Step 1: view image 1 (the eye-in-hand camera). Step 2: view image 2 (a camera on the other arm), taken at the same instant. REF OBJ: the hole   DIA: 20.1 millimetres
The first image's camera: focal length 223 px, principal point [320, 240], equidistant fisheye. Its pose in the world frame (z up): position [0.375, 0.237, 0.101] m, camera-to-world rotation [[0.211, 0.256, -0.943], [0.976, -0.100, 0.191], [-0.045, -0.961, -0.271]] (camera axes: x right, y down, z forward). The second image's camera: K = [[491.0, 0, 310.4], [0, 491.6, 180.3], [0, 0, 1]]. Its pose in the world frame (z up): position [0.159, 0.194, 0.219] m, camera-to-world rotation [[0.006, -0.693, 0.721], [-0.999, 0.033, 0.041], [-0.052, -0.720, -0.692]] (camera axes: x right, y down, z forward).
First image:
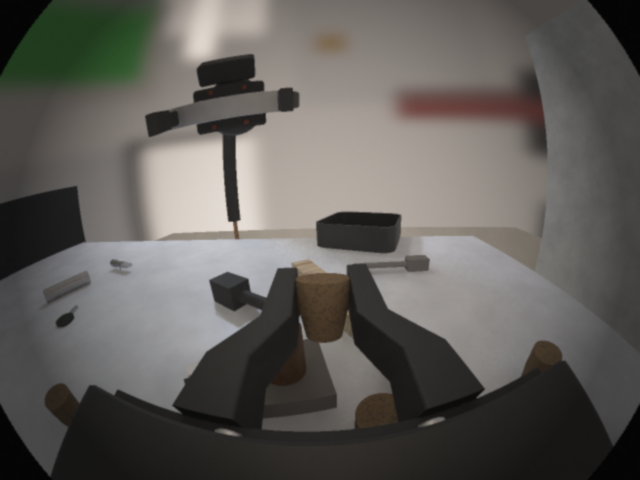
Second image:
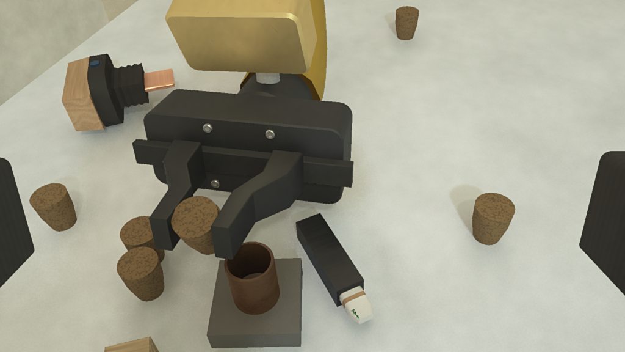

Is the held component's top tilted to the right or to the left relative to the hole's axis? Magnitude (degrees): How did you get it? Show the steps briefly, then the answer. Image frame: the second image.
Leading end at [210, 240]
20 mm back along its center line: [196, 220]
If it were straight, that would be at [201, 211]
The difference has a component of 6.3 px to the left
At about 2.34 px/mm, that's 6.3 / 2.34 = 2.7 mm
Its top leans asin(2.7 / 20) = 8° that way, so its leading end points to the right
Answer: 8° left
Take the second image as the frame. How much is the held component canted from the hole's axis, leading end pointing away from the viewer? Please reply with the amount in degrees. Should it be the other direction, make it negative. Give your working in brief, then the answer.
Leading end at [210, 240]
20 mm back along its center line: [196, 220]
If it were straight, that would be at [201, 211]
The difference has a component of 6.5 px toward the viewer
At about 1.63 px/mm, that's 6.5 / 1.63 = 4.0 mm
Its top leans asin(4.0 / 20) = 12° that way, so its leading end points away from the viewer
Answer: 12
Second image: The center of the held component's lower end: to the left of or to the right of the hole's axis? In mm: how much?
14.7 mm left
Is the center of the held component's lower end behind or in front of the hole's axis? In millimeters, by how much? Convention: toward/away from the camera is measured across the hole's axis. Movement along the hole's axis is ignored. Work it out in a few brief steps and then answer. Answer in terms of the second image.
The second image: leading end at [210, 240], hole at [249, 260]
The first image: leading end at [324, 334], hole at [275, 328]
Let g be the gap along the axis, d the offset away from the second image's camera, and s the offset to the right in the second image
s ≈ -14.7 mm
In the second image it looks 13.6 mm out along the axis: 0.62 g + 0.79 d + 0.04 s = 13.6
In the first image it looks -5.9 mm out along the axis: 0.8 g - 0.58 d - 0.16 s = -5.9
Solving: g = 1.7 mm, d = 16.6 mm
Answer: 16.6 mm behind
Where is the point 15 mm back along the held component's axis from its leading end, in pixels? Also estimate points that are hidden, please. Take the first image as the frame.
[323, 299]
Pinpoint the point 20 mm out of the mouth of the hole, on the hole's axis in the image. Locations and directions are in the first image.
[269, 289]
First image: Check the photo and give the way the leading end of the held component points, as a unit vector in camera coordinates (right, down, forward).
[0.03, 1.00, 0.03]
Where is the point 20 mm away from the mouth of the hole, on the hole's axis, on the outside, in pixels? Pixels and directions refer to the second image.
[242, 232]
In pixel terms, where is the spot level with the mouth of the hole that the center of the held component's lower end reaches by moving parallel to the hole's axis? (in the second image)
[210, 242]
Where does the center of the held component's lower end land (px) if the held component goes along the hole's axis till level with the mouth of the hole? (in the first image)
[324, 337]
